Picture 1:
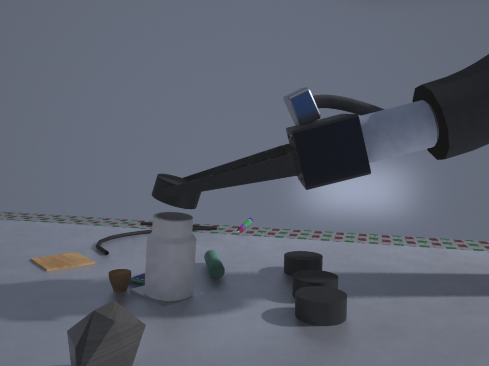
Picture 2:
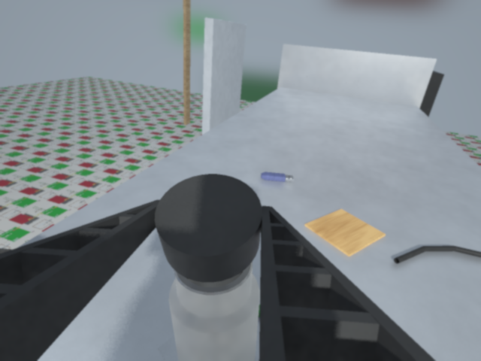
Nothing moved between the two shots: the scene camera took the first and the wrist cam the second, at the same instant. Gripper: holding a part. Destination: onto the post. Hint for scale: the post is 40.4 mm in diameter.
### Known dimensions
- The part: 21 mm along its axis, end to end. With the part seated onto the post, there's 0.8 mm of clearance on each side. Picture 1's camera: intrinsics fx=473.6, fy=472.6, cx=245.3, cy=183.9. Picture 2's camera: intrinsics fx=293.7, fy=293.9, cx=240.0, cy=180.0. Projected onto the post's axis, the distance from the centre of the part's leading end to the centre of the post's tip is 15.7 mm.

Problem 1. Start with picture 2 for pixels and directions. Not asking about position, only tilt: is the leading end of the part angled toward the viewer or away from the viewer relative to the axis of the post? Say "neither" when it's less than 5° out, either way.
Away

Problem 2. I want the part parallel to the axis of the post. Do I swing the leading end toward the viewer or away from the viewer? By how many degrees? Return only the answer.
Toward, 13°
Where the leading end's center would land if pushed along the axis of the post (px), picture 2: (213, 261)
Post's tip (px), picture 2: (213, 261)
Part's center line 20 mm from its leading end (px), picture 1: (179, 182)
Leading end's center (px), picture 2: (212, 237)
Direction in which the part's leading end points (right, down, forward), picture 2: [0.00, 0.72, 0.69]
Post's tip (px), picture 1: (173, 216)
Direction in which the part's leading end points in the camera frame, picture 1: [-0.31, 0.94, 0.14]
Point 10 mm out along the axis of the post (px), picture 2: (212, 246)
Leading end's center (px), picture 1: (174, 201)
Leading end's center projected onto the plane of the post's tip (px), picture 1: (173, 216)
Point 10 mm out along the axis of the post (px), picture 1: (173, 206)
